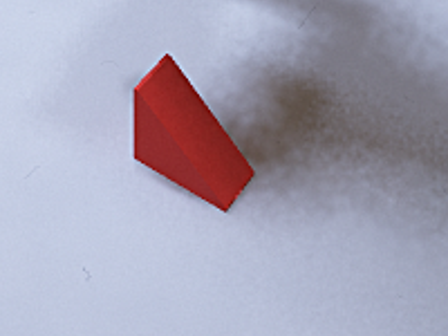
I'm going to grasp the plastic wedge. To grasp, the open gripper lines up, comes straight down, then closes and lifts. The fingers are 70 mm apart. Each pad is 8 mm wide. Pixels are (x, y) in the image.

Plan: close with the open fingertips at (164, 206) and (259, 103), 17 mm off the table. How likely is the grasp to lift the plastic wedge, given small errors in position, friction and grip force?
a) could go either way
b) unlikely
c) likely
a
